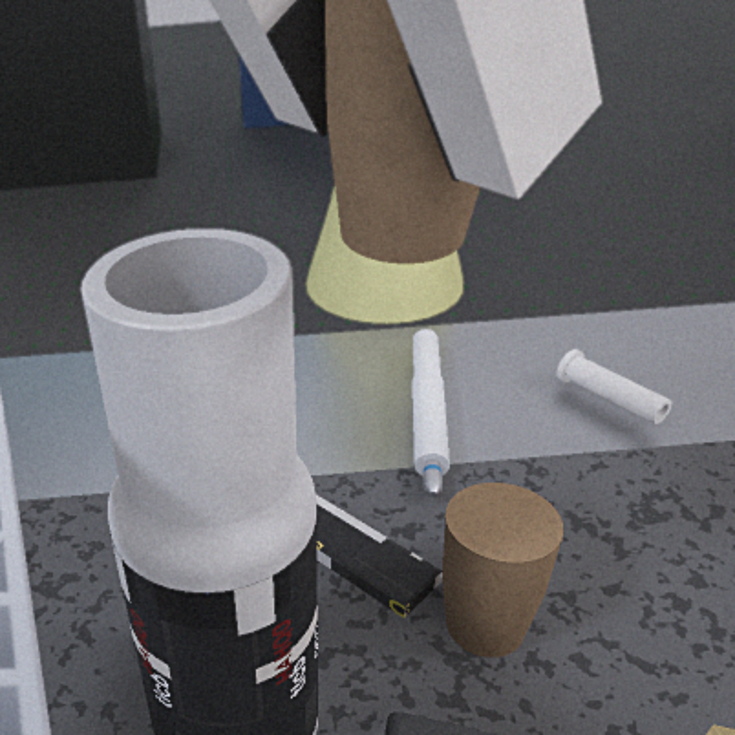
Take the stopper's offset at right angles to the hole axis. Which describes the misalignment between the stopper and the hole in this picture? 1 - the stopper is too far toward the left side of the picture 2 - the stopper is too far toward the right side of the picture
2
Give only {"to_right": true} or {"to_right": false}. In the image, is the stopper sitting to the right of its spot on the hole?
{"to_right": true}
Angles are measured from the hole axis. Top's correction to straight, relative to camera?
3° away from the camera.
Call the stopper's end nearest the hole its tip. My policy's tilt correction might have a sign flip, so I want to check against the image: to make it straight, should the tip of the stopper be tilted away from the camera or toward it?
The tip should be tilted toward the camera.
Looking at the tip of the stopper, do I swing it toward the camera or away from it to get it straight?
Toward
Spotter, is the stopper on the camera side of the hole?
No
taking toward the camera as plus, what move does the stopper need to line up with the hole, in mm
+8.1 mm
